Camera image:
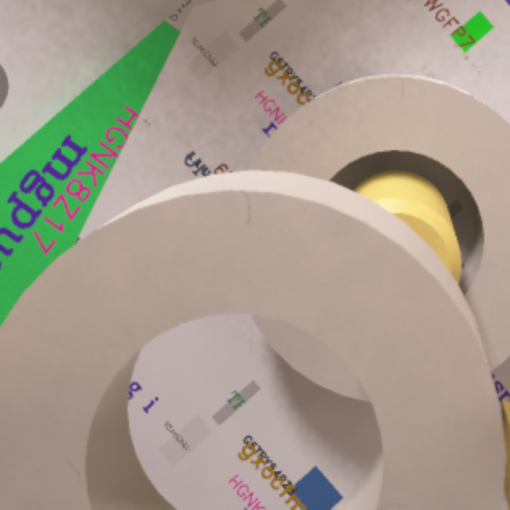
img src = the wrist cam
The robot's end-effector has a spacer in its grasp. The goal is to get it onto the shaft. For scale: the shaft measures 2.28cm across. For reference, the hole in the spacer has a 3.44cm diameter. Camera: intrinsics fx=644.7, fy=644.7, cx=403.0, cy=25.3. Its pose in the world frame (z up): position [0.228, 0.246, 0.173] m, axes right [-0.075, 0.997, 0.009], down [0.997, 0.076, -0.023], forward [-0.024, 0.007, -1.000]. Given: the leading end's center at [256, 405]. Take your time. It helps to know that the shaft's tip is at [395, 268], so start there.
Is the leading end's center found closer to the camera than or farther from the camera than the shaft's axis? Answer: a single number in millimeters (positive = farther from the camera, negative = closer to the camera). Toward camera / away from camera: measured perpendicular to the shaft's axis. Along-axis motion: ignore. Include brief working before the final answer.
Leading end at [256, 405], shaft at [395, 268]
Gap along the axis ≈ 21.7 mm
Pushed straight on, it lands at [285, 332]
Its miss has a component of 85.4 px farther from the camera
Scale that way ≈ 6.01 px/mm
Offset = 85.4 / 6.01 = 14.2 mm
Answer: 14.2
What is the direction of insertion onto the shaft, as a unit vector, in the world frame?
[0.00, 0.00, -1.00]
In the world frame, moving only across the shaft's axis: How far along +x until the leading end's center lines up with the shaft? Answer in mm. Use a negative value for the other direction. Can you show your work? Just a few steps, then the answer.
Move right ≈ 15.7 mm, along [0.14, 0.99, 0.00]
Move farther from the camera ≈ -14.2 mm, along [0.99, -0.14, 0.00]
x: 15.7 × 0.14 + -14.2 × 0.99 = -11.9 mm
Answer: -11.9
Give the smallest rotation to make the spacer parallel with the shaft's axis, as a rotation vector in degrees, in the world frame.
[0, 0, 0]
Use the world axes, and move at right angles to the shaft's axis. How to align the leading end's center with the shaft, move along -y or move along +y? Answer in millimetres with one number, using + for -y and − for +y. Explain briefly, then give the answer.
Move right ≈ 15.7 mm, along [0.14, 0.99, 0.00]
Move farther from the camera ≈ -14.2 mm, along [0.99, -0.14, 0.00]
y: 15.7 × 0.99 + -14.2 × -0.14 = 17.5 mm
Answer: -17.5
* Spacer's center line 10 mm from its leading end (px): [238, 453]
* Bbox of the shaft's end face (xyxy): [339, 213, 450, 325]
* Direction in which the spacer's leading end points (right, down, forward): [-0.01, 0.02, 1.00]
